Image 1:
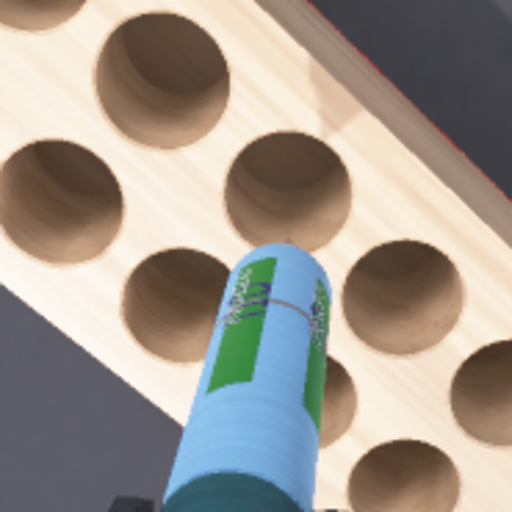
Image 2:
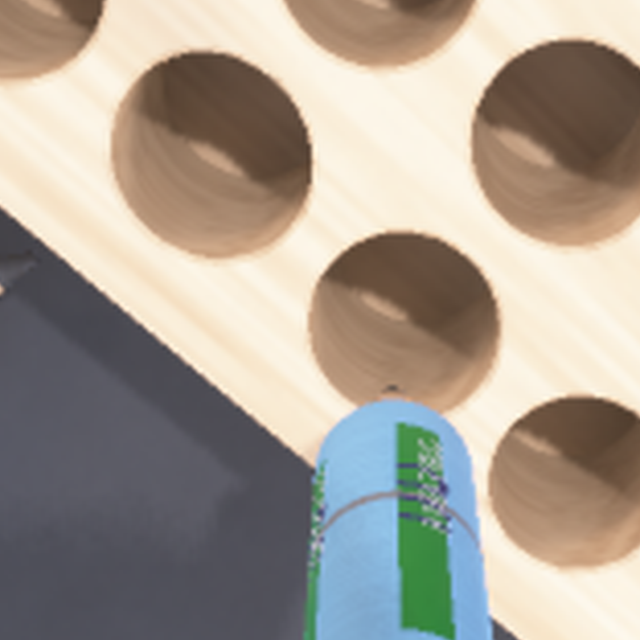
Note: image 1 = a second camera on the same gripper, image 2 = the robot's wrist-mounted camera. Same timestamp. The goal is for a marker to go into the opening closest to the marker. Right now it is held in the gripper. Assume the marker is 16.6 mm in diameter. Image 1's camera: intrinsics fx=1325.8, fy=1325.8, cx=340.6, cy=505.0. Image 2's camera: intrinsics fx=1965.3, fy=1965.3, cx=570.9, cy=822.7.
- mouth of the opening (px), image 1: (288, 196)
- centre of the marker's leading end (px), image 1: (288, 244)
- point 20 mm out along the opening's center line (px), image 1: (288, 230)
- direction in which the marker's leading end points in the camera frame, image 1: [0.02, -0.49, 0.87]
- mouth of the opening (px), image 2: (403, 330)
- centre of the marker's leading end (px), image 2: (392, 392)
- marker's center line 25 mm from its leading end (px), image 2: (394, 474)
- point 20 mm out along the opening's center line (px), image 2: (396, 380)
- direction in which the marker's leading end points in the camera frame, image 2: [-0.09, -0.53, 0.84]
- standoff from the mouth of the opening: 26.0 mm
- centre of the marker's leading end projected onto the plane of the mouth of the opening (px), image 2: (402, 326)
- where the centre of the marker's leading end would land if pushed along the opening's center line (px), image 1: (289, 198)
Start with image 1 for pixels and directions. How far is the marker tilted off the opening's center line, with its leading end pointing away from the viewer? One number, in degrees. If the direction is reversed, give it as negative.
1.1
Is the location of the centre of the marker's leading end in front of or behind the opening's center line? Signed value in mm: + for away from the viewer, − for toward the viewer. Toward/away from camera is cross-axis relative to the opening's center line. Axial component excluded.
0.5
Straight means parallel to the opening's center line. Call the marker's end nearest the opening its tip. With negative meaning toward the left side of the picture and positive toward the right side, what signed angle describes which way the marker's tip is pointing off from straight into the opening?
+3.2°
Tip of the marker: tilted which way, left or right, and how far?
3.2° to the right
